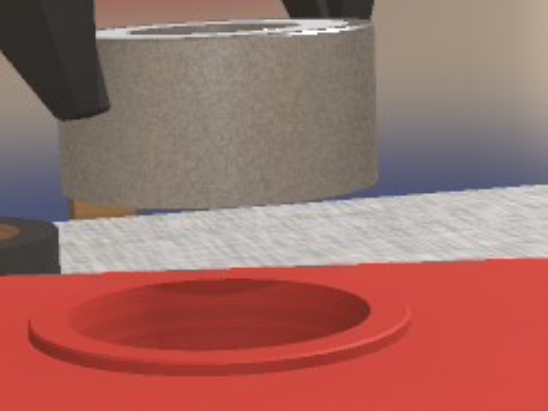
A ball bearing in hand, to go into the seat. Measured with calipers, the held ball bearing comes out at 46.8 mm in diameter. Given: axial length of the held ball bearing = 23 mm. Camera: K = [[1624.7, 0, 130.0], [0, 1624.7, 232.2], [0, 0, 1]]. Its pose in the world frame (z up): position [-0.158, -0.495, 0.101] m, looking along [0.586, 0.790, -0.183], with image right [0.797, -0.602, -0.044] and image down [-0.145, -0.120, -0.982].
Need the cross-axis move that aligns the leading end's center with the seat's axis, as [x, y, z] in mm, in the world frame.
[3.4, 5.5, 0.0]
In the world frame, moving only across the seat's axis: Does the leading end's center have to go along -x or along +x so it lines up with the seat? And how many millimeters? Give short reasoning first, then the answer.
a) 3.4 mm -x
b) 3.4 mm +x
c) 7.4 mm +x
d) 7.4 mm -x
Move right ≈ -0.9 mm, along [0.77, -0.64, 0.00]
Move to the far side ≈ 6.4 mm, along [0.64, 0.77, 0.00]
x: -0.9 × 0.77 + 6.4 × 0.64 = 3.4 mm
So: b
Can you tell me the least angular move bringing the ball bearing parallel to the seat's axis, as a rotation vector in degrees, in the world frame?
[1, 0, 0]
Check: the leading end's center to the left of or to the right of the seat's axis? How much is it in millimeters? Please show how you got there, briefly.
Leading end at (218, 182), seat at (217, 311)
Gap along the axis ≈ 21.1 mm
Pushed straight in, it lands at (223, 321)
Its miss has a component of 5.9 px right
Scale that way ≈ 6.57 px/mm
Offset = 5.9 / 6.57 = 0.9 mm
So: 0.9 mm right
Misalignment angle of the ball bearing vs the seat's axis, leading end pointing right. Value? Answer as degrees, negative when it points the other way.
0
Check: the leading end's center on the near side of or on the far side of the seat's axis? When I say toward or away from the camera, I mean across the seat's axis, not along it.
near side
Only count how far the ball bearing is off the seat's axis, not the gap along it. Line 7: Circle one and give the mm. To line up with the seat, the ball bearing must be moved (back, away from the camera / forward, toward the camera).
Back, away from the camera, 6.4 mm
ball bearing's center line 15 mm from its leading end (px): (214, 81)
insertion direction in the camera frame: [0.04, 0.98, 0.18]
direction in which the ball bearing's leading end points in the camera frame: [0.05, 0.98, 0.17]
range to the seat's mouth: 25.2 cm
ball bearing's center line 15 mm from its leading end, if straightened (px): (215, 81)
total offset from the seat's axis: 6.5 mm
